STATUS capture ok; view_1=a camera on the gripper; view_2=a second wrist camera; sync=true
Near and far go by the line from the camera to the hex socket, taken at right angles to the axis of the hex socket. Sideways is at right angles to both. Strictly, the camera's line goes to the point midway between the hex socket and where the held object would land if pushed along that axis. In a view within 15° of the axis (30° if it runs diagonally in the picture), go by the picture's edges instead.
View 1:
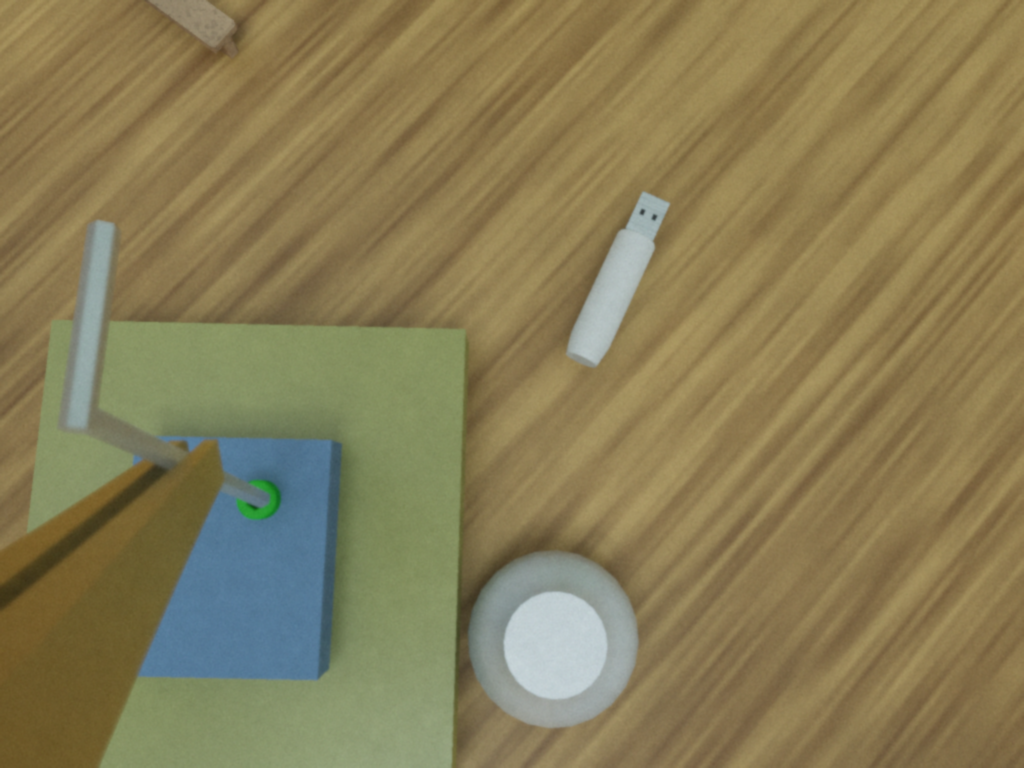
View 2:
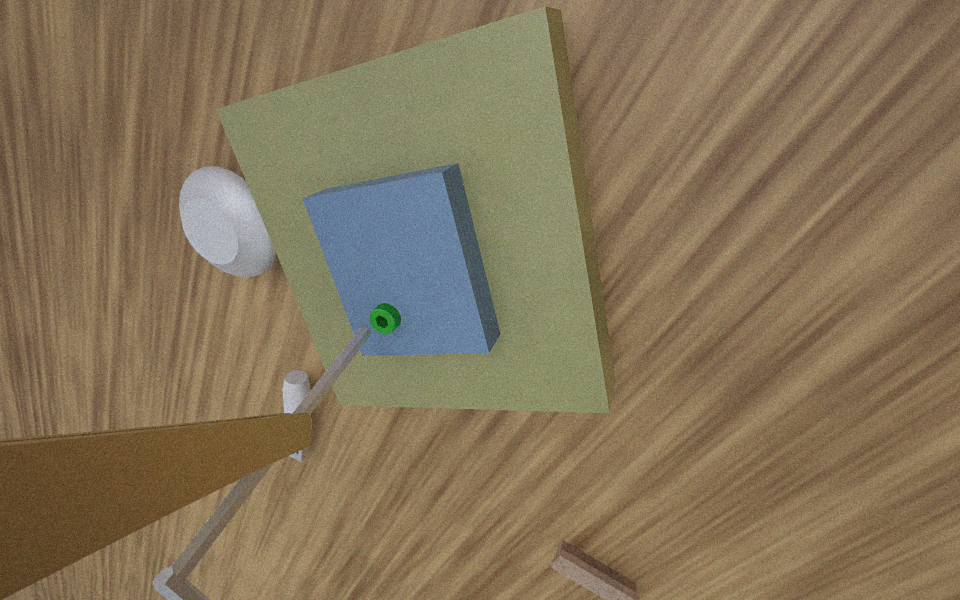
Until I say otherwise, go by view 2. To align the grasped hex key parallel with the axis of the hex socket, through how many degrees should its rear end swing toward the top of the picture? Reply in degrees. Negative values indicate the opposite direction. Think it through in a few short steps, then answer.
Tip at (366, 330)
50 mm back along its center line: (254, 474)
If it were straight, that would be at (239, 450)
The difference has a component of 28.2 px toward the bottom of the picture
At about 4.77 px/mm, that's 28.2 / 4.77 = 5.9 mm
Its rear end leans asin(5.9 / 50) = 7° that way, so its tip points toward the top of the picture
So: 7
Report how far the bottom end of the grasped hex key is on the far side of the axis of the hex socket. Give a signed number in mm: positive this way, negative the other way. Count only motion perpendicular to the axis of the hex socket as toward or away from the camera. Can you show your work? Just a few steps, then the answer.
View 2: tip at (366, 330), hex socket at (381, 322)
View 1: tip at (262, 499), hex socket at (255, 499)
Let g be the gap along the axis, d the offset away from view 2's camera, and s the offset downward in view 2
s ≈ -1.4 mm
In view 2 it looks 4.7 mm out along the axis: 0.69 g + 0.73 d = 4.7
In view 1 it looks -1.3 mm out along the axis: 0.32 g - 0.82 d + 0.48 s = -1.3
Solving: g = 4.2 mm, d = 2.4 mm
So: 2.4
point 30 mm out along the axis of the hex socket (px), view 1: (200, 500)
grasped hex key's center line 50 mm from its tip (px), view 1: (160, 452)
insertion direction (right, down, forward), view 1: [-0.01, 0.15, 0.99]
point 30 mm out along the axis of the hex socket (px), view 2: (320, 381)
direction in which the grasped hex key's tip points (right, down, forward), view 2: [0.30, -0.57, 0.76]
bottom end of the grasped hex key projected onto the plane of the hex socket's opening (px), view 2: (373, 323)
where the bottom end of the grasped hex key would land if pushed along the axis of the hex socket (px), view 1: (268, 499)
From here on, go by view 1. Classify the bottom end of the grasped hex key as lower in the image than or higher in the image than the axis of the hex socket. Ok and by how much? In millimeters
higher, 0.1 mm
